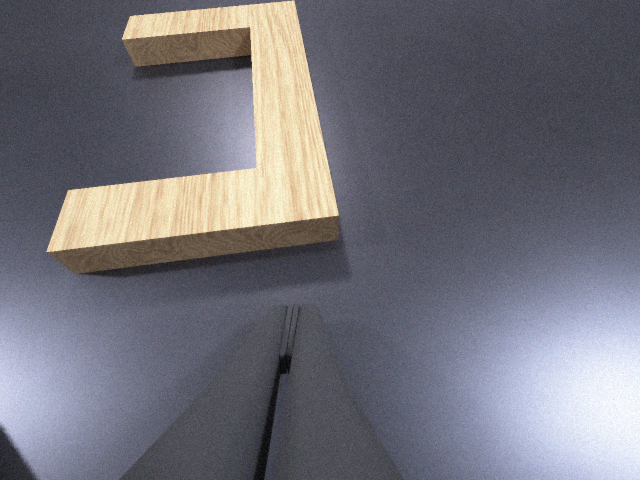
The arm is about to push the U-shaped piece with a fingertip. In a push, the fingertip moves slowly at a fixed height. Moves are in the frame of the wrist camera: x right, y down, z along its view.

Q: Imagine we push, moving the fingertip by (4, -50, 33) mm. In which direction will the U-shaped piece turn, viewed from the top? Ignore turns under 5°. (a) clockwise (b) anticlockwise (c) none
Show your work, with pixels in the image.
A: The push goes from (294, 311) to (311, 168).
In the image, it goes mostly up.
The center of mass is at (237, 100). Projected to the push's height, it's at (236, 96).
The push's line passes right of the center of mass.
Pushing up, right of the center of mass, turns it counterclockwise.
Answer: b
